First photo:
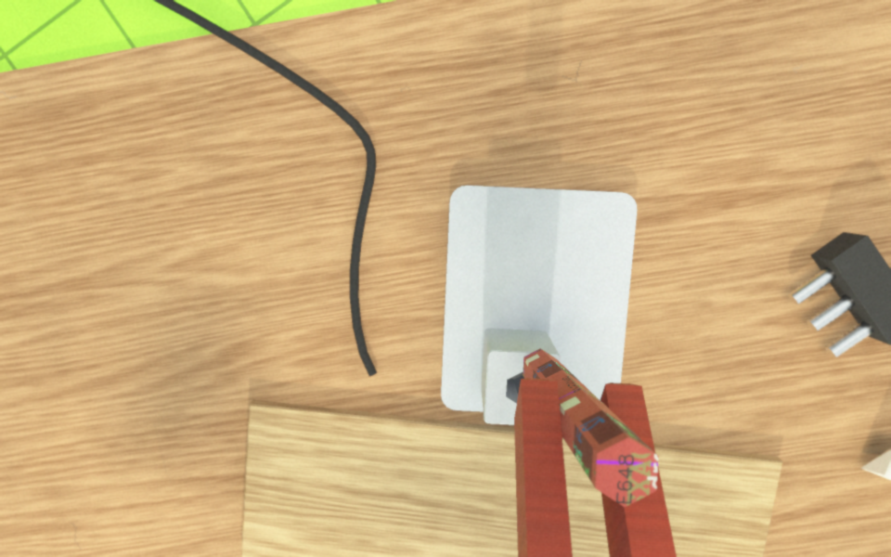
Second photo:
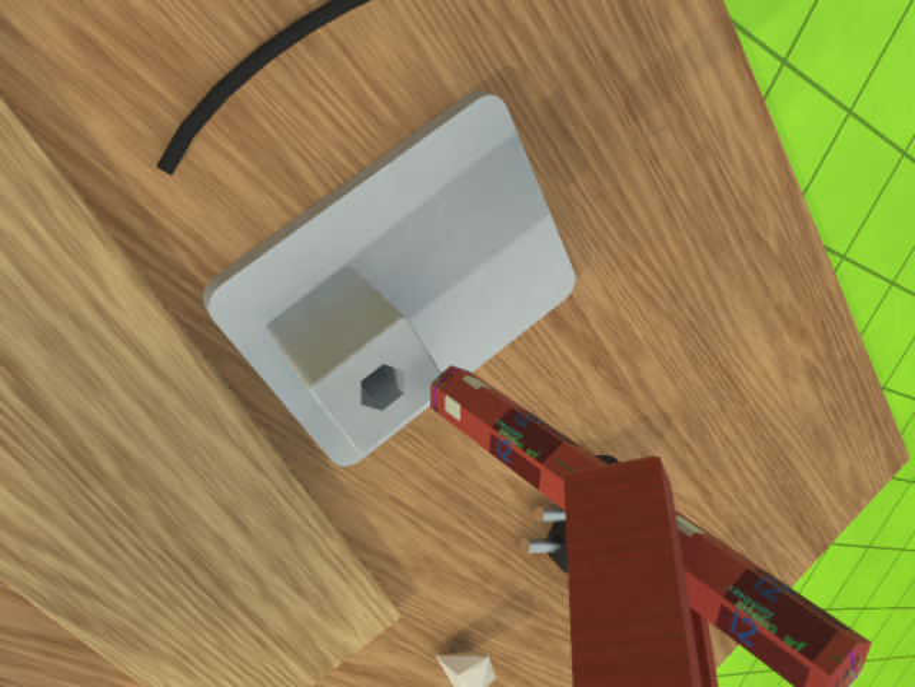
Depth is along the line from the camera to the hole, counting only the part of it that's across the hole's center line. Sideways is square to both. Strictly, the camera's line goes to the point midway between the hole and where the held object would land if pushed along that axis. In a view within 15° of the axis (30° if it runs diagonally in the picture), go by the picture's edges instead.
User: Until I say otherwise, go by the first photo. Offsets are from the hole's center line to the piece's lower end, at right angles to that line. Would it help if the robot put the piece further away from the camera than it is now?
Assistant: Yes
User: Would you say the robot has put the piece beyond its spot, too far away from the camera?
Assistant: No
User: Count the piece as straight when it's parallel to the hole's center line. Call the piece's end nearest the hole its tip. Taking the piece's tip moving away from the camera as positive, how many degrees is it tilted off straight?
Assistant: 5.9°
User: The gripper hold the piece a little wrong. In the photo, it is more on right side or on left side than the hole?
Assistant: Right side
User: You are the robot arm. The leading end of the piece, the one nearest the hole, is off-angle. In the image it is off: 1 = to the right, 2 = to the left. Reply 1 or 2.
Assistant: 2
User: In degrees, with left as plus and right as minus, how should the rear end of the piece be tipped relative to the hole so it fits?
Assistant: +3.8°
